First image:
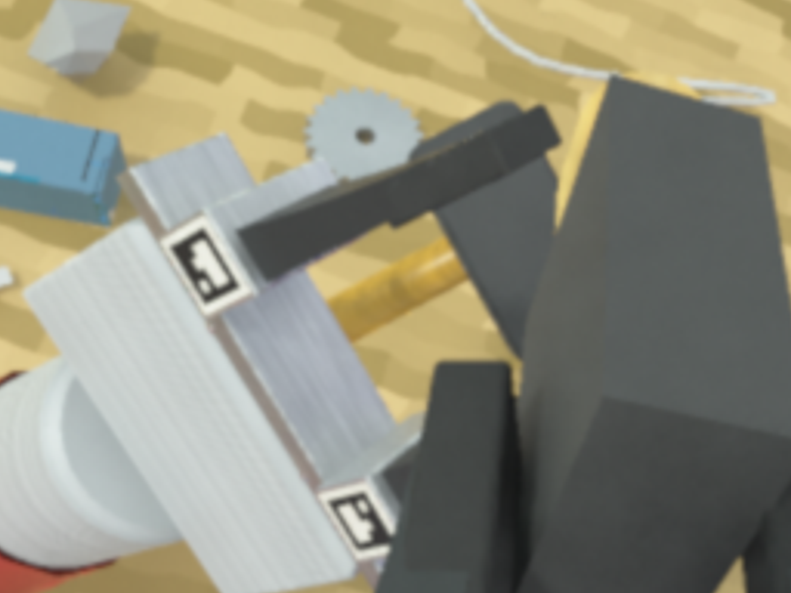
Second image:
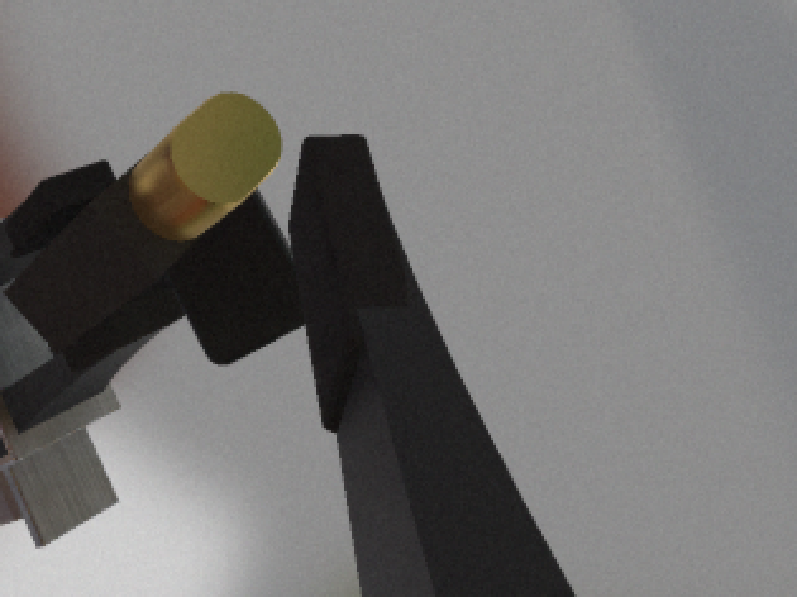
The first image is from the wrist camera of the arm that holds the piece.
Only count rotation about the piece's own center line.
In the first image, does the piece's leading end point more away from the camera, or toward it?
Away

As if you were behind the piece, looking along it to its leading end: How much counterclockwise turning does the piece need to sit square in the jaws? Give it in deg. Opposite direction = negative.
+18.1

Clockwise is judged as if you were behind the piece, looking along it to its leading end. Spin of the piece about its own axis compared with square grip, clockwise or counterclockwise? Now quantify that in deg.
Clockwise, 18.1°

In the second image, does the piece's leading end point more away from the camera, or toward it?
Toward
